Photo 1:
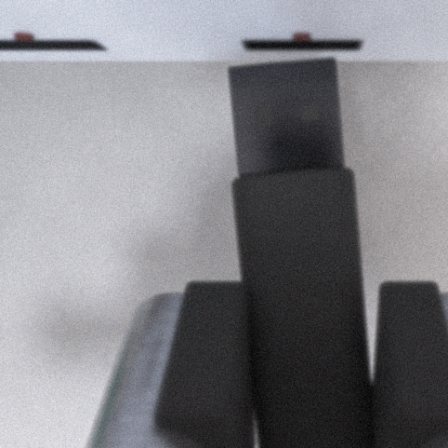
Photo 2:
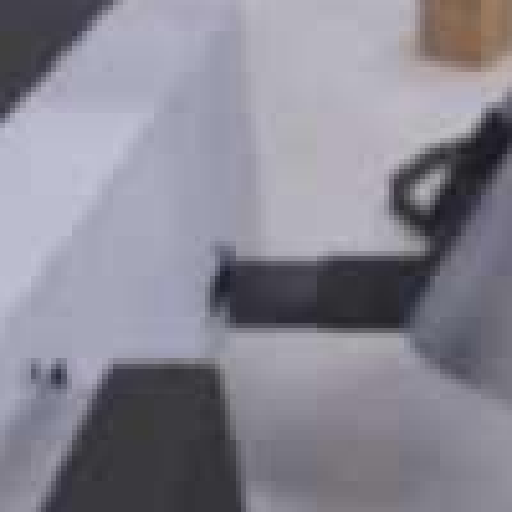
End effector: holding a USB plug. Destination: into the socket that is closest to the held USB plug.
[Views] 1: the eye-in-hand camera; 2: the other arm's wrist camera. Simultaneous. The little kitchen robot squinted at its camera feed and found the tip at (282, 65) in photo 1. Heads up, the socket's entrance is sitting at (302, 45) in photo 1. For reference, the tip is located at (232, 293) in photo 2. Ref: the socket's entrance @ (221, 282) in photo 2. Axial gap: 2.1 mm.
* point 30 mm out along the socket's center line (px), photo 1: (302, 311)
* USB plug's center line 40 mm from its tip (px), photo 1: (314, 410)
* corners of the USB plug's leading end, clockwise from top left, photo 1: (226, 66), (336, 56), (334, 64), (231, 73)
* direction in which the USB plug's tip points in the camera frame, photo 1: [-0.09, -0.99, -0.11]
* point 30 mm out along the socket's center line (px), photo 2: (440, 292)
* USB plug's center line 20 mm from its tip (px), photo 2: (381, 292)
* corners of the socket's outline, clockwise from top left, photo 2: (230, 245), (234, 274), (211, 321), (207, 290)
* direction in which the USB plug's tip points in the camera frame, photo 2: [-1.00, 0.01, -0.05]
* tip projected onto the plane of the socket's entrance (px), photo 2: (217, 292)
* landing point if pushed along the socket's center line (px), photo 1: (282, 45)
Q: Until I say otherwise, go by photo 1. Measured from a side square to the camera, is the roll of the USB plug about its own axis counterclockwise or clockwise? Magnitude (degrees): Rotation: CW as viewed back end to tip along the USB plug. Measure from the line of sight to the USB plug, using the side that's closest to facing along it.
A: counterclockwise, 1 degree
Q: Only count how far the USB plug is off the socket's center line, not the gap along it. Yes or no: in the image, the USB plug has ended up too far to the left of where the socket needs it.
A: Yes
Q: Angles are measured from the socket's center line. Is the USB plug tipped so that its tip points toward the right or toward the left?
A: Its tip points toward the left.
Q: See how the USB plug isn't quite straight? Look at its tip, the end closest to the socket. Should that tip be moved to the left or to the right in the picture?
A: Right
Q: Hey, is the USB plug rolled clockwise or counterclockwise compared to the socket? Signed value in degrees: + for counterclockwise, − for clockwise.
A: 0
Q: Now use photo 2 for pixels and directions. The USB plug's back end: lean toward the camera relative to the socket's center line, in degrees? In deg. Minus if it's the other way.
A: -4
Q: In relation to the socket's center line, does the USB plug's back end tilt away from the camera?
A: yes
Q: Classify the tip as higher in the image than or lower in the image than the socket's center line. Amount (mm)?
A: lower, 1 mm
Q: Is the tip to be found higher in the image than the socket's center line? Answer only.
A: no
